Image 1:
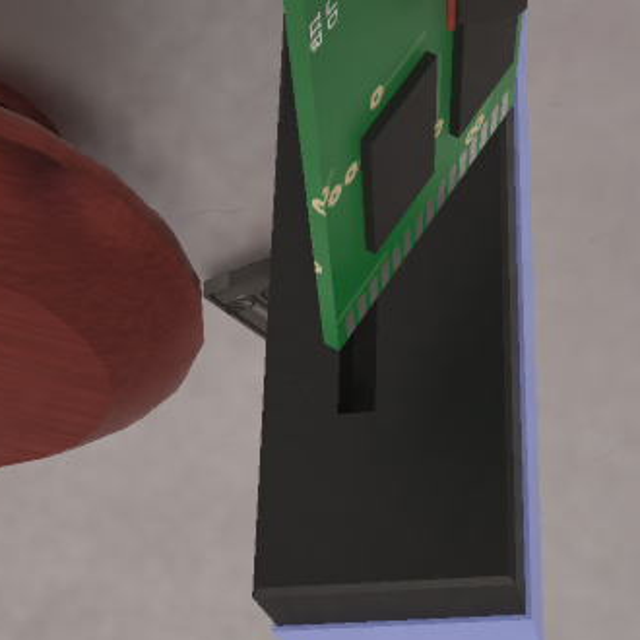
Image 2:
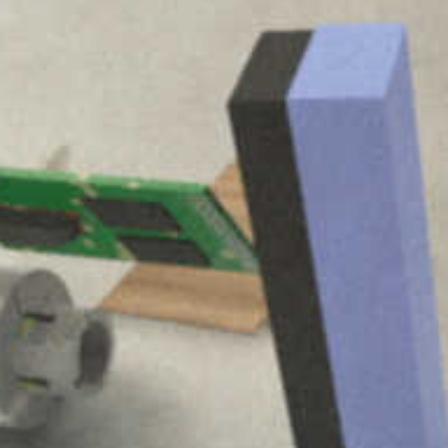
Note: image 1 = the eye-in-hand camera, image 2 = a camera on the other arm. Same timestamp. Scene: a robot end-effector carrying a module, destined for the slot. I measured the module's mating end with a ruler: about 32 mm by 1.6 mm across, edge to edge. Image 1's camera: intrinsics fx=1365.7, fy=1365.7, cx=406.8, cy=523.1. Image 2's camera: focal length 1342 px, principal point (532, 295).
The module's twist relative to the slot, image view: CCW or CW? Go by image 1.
CW
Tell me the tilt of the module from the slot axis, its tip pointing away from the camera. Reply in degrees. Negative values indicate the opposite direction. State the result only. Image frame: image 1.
3
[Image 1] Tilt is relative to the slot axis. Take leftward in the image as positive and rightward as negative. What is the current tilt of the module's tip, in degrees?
10°
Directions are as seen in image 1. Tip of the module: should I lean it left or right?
Right.
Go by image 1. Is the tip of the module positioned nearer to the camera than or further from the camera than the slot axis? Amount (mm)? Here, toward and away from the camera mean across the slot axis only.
Nearer, 3.2 mm
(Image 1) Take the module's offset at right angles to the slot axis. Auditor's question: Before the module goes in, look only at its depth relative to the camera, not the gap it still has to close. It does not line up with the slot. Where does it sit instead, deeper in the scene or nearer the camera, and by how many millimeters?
Nearer the camera, 3.2 mm
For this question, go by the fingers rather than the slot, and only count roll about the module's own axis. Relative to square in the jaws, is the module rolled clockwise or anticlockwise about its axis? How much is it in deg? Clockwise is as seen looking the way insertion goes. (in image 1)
Clockwise, 31°
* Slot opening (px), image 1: (360, 260)
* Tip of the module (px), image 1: (422, 220)
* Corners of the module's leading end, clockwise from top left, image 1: (498, 98), (513, 105), (339, 352), (324, 344)
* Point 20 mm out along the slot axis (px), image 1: (312, 136)
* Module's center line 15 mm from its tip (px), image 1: (423, 118)
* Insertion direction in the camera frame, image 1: [0.18, 0.37, 0.91]
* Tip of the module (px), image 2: (240, 232)
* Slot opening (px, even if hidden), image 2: (274, 262)
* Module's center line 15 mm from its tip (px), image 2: (161, 225)
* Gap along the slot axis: 7.4 mm
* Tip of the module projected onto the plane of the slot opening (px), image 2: (282, 232)
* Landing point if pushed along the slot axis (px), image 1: (434, 262)
